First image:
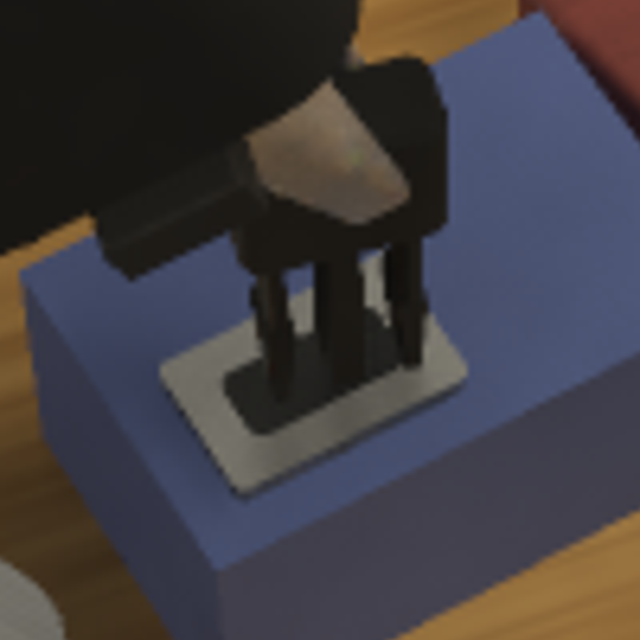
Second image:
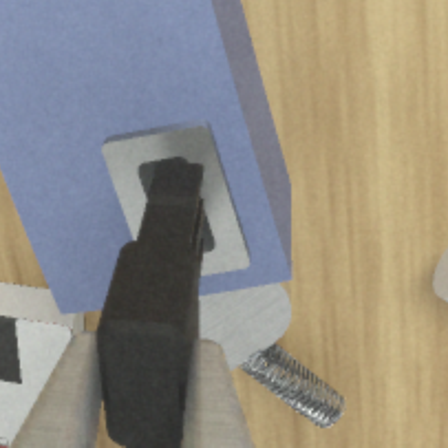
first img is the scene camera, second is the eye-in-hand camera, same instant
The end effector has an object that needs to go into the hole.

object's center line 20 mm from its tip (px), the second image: (166,277)
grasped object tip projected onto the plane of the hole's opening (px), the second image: (183,195)

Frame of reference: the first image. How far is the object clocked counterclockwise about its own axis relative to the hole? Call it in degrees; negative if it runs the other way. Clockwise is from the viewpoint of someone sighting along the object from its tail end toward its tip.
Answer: -15
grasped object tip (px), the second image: (181,205)
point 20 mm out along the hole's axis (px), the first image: (309,267)
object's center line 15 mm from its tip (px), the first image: (337,279)
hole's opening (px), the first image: (313,370)

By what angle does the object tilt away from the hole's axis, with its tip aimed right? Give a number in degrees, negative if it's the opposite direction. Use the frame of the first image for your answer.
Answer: 0
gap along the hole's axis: 3.2 mm
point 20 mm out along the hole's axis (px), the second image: (162,278)

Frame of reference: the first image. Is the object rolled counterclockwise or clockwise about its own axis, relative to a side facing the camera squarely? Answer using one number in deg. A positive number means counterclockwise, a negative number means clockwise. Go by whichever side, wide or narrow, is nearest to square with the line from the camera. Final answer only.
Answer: 14
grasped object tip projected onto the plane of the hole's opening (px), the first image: (340,373)
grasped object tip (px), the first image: (340,357)
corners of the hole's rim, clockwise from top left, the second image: (134,164), (186,154), (218,250), (168,258)

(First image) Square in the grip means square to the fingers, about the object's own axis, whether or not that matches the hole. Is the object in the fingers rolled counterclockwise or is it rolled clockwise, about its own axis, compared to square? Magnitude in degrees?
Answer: 0°
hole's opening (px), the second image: (177,208)
